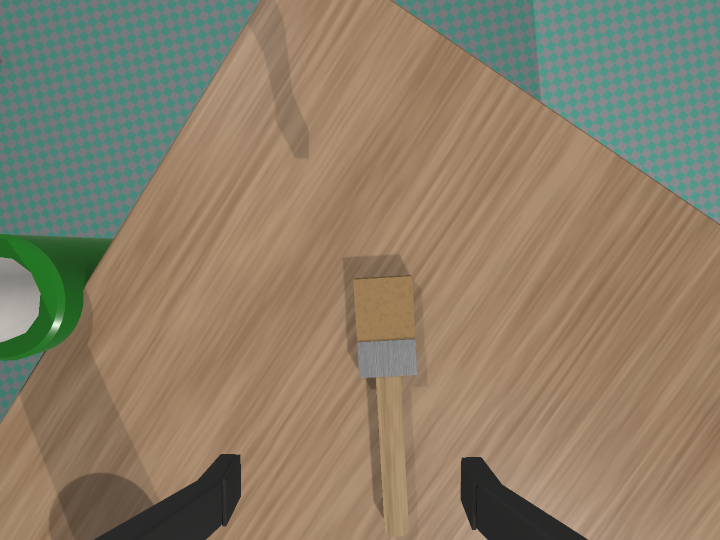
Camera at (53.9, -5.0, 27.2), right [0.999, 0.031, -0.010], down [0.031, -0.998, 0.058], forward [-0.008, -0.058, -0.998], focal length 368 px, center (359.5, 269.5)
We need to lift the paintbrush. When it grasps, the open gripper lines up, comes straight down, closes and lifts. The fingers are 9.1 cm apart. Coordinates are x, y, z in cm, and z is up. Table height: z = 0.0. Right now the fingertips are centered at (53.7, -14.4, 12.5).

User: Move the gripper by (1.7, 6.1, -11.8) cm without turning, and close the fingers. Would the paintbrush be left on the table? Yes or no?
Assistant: No

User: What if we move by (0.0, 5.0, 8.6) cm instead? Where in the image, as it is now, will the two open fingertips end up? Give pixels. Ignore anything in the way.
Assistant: (82, 501) and (604, 508)

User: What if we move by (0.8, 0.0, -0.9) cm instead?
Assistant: (265, 462) and (472, 465)

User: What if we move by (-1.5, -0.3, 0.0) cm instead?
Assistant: (204, 481) and (423, 484)

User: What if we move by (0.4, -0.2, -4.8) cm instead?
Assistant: (278, 425) and (444, 427)

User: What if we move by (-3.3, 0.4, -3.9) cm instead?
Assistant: (203, 420) and (378, 422)

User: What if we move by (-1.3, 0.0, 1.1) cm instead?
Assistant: (197, 491) and (433, 494)

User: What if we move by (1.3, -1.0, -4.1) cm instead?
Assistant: (291, 447) and (463, 449)

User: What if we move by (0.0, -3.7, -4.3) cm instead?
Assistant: (266, 493) and (436, 495)
